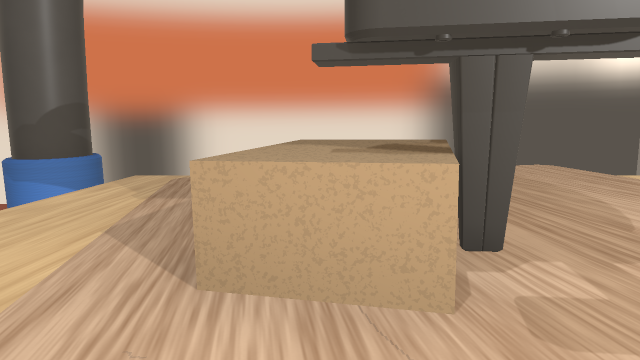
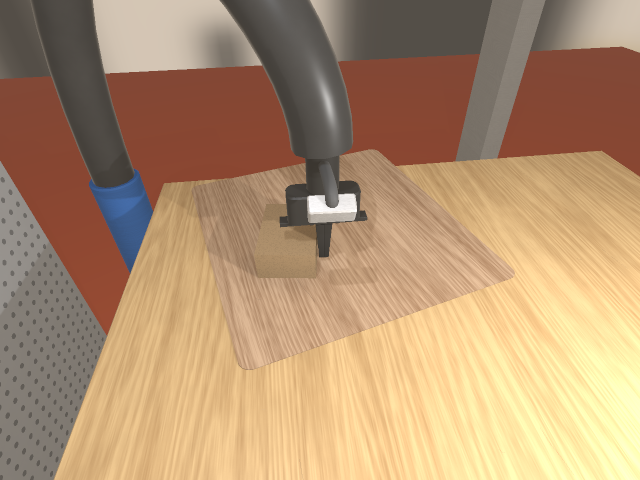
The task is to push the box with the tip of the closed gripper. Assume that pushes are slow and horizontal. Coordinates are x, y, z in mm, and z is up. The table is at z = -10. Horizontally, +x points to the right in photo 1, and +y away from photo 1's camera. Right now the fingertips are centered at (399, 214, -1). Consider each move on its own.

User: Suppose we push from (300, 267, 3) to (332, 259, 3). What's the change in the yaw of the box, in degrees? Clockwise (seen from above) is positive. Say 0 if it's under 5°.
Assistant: 0

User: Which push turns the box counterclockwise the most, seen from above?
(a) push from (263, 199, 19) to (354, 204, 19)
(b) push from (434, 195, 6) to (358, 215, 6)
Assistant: (a)

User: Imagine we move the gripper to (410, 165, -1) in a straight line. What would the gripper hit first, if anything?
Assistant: Nothing

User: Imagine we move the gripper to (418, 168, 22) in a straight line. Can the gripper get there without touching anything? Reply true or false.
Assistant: true
